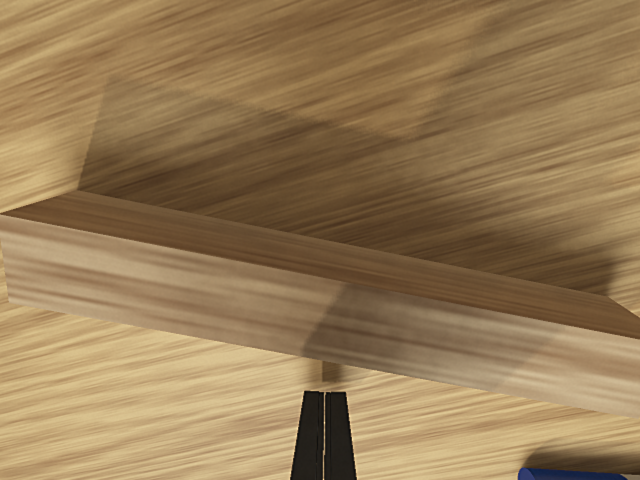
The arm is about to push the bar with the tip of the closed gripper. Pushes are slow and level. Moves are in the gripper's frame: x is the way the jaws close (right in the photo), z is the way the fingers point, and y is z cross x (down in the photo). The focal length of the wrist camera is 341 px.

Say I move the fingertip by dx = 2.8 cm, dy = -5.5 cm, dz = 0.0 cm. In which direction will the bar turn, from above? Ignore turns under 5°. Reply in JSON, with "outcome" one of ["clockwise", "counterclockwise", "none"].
{"outcome": "counterclockwise"}
